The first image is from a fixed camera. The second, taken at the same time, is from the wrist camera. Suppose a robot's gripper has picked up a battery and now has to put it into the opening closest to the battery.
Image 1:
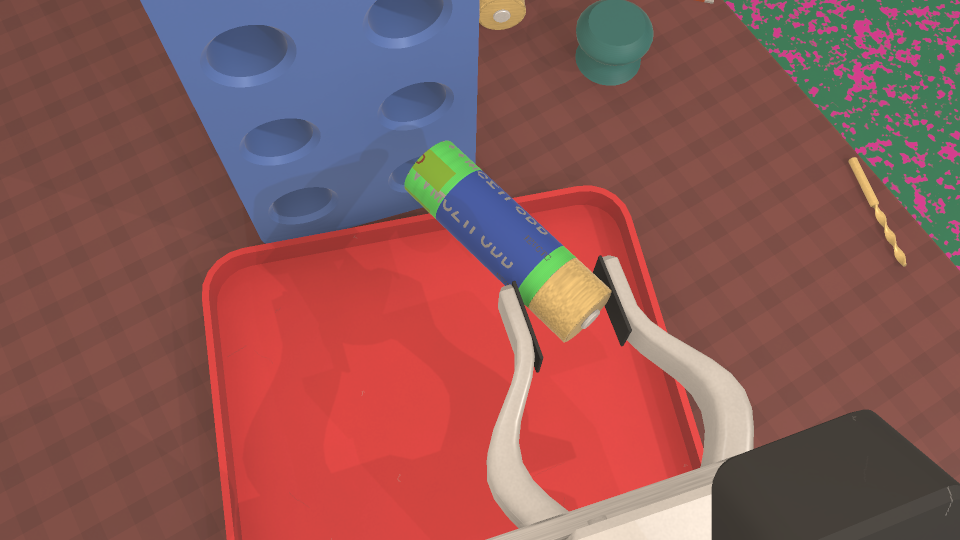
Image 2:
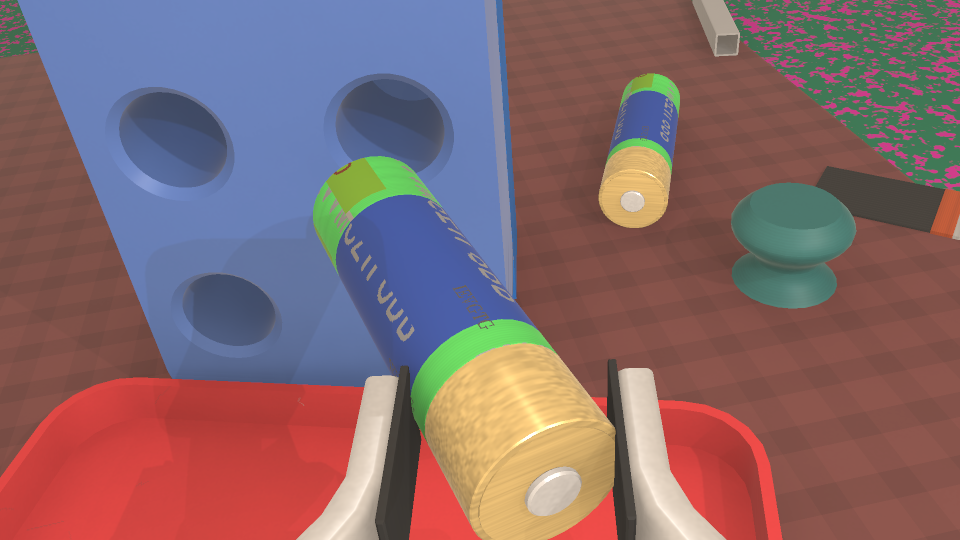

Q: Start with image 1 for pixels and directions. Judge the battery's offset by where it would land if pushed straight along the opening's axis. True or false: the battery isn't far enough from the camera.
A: False

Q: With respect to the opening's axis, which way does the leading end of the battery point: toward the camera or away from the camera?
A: toward

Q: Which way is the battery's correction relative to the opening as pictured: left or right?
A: Right

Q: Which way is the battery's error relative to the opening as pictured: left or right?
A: Left

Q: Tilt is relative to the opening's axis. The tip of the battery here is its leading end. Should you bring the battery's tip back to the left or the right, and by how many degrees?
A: The right, 26°

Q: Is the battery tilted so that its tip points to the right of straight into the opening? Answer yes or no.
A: no
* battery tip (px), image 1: [428, 165]
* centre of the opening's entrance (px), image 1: [415, 107]
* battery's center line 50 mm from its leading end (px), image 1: [540, 272]
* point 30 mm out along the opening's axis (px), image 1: [443, 186]
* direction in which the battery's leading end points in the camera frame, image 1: [-0.70, -0.67, 0.24]
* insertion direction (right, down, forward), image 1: [-0.31, -0.88, 0.36]
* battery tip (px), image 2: [369, 208]
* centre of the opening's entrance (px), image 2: [388, 134]
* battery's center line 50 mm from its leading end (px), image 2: [482, 382]
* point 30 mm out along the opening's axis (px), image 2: [366, 219]
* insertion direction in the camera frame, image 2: [0.04, -0.60, 0.80]
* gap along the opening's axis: 19.0 mm
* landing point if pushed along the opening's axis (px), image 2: [383, 156]
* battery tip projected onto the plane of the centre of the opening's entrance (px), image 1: [411, 116]

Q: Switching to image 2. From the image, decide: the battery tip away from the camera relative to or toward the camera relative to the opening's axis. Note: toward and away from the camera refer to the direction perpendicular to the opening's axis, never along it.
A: away

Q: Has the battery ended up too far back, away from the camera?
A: Yes
